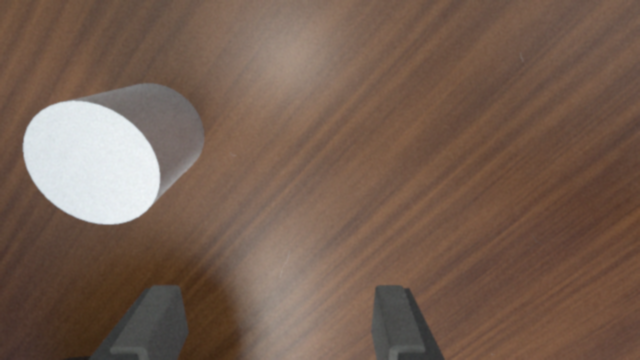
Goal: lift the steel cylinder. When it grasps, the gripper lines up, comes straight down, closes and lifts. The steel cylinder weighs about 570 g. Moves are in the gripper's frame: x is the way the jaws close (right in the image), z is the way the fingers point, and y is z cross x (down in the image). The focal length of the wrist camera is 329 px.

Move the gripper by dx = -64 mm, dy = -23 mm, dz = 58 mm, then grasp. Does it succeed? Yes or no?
Yes

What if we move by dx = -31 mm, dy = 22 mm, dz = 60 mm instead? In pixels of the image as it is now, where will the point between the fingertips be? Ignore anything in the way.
(230, 252)

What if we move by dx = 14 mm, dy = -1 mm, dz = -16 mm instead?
(329, 354)

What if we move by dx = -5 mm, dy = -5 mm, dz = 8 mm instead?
(266, 276)

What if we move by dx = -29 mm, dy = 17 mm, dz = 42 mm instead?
(224, 266)

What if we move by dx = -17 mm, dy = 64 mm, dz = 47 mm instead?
(260, 337)

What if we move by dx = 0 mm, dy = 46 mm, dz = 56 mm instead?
(293, 296)

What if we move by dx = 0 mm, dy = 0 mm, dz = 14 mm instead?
(283, 277)
